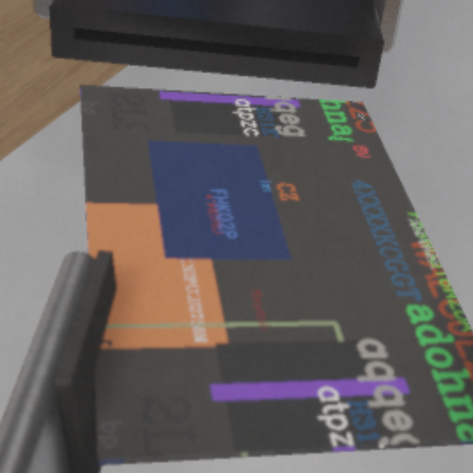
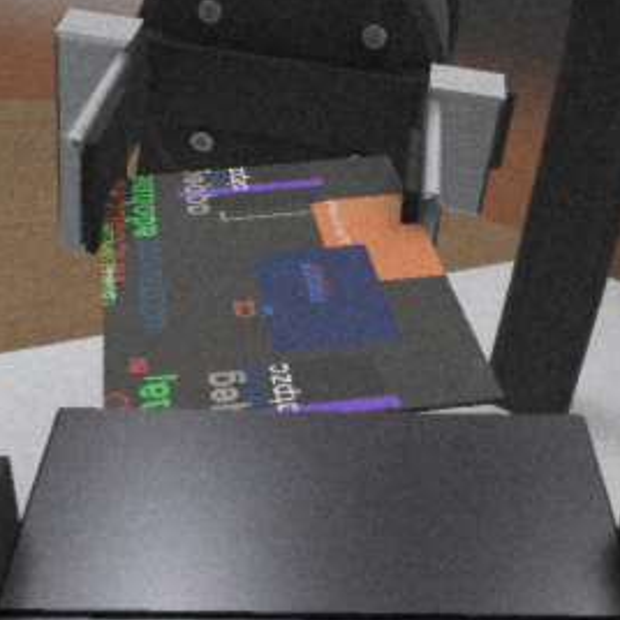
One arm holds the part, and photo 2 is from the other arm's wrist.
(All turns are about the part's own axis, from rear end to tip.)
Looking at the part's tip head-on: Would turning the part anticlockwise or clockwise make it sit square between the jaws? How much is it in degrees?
9 degrees clockwise
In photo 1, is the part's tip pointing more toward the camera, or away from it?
Away
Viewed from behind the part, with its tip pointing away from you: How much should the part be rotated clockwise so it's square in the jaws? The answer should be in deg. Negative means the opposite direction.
-9
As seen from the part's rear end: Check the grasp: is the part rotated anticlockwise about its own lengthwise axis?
No
